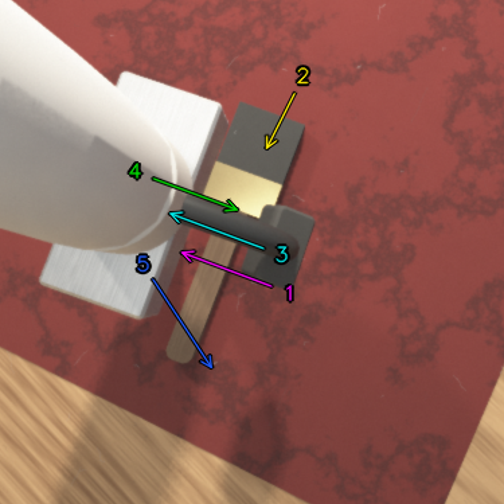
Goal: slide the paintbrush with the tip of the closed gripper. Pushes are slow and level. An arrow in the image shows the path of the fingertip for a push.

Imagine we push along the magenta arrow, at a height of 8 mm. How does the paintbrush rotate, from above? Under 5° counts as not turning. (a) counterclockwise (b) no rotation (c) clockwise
c
